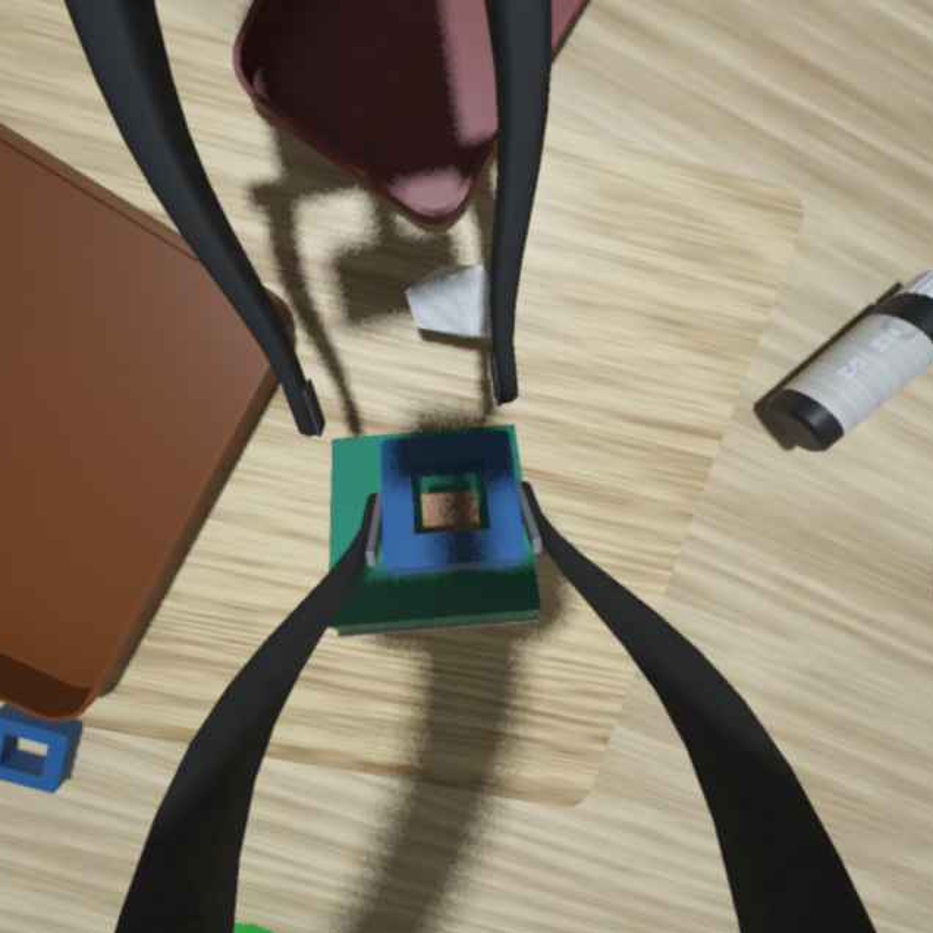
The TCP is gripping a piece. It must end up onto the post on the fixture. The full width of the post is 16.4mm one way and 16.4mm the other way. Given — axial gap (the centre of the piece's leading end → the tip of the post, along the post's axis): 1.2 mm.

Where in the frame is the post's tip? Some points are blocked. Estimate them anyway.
(450, 518)

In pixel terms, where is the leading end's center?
(450, 507)

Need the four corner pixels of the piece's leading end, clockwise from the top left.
(385, 454), (506, 444), (522, 565), (388, 576)

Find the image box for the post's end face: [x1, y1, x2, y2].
[421, 490, 481, 547]

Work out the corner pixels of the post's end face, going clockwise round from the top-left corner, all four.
(421, 494), (475, 490), (481, 543), (424, 547)

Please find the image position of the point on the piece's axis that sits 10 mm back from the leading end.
(449, 496)

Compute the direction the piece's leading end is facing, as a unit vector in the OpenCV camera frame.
[0.03, 0.40, 0.91]

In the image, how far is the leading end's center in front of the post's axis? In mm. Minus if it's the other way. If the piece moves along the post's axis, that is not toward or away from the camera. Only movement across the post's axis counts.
-3.2

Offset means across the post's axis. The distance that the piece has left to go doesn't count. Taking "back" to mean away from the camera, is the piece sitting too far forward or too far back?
too far back

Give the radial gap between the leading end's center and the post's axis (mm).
3.2

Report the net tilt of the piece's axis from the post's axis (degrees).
0
